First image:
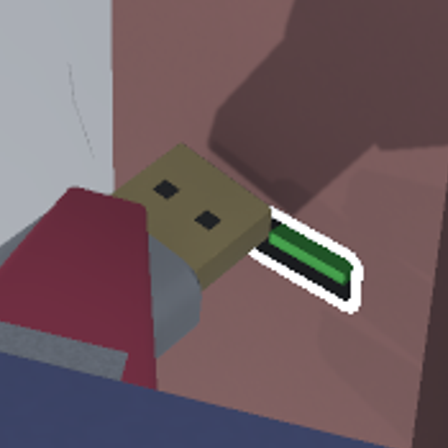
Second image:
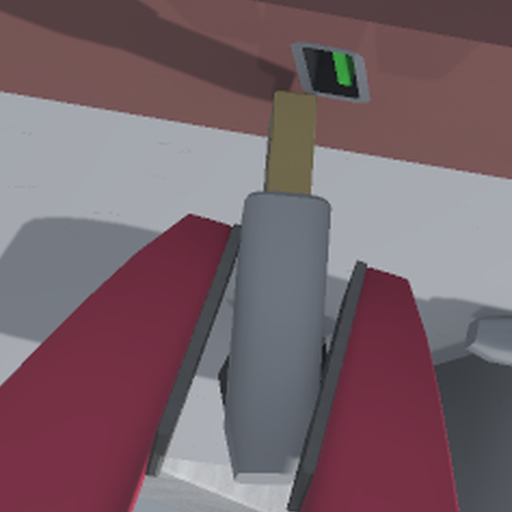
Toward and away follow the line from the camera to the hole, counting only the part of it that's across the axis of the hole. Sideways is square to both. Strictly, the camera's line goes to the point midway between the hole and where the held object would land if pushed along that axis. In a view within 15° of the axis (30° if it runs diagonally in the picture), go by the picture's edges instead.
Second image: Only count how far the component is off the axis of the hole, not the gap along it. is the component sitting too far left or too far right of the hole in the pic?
too far left
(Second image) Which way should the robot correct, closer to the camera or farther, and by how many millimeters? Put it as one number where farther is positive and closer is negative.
-9 mm
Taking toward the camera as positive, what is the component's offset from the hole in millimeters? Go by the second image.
-9 mm
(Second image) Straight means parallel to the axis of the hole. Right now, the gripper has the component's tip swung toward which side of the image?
Left
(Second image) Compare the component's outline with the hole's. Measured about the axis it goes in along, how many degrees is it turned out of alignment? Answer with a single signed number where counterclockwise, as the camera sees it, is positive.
-10 degrees
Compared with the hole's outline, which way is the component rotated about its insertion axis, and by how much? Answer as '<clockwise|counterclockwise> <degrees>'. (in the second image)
clockwise 10
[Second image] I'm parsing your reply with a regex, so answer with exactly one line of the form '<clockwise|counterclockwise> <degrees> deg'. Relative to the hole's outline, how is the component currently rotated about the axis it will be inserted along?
clockwise 10 deg
